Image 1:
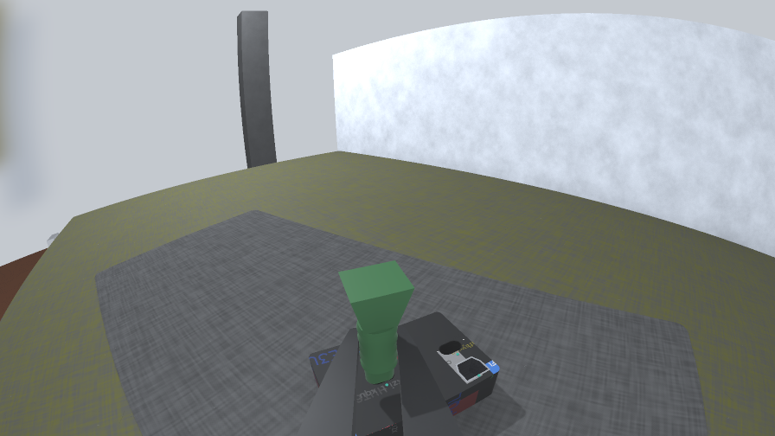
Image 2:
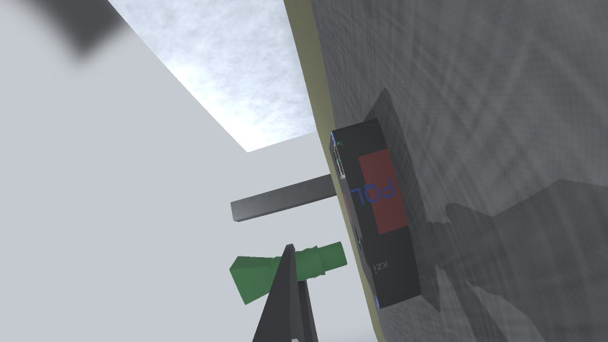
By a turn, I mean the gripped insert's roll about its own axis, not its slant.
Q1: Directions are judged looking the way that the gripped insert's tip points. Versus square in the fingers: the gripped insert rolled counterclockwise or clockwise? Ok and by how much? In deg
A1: Counterclockwise, 18 degrees
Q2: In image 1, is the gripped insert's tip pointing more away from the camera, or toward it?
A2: Away
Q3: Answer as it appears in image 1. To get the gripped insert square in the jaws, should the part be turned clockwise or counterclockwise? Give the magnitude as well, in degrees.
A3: Clockwise, 18 degrees
